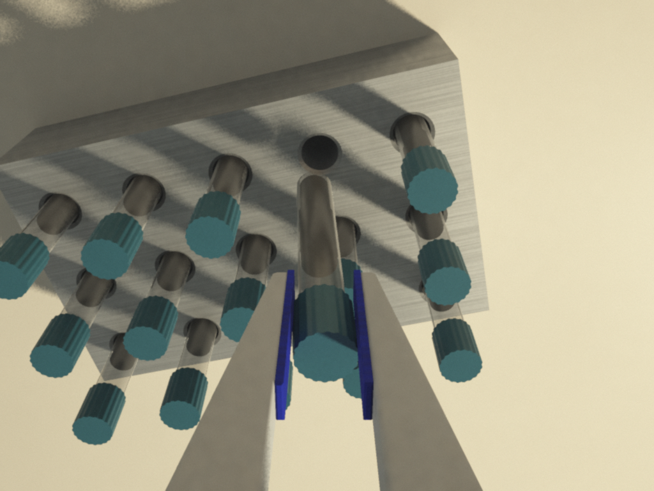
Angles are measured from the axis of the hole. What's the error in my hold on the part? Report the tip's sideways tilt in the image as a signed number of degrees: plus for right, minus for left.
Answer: -3°
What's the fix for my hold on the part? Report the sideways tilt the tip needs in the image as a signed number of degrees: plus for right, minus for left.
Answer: 3°
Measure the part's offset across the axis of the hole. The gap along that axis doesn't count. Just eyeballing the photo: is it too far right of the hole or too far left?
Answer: It's too far left.
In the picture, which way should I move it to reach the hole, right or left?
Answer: right
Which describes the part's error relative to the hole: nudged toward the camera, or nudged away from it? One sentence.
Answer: It's nudged away from the camera.
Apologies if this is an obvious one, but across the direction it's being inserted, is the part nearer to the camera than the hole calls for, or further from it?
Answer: further
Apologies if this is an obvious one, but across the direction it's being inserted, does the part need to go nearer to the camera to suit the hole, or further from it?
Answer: nearer
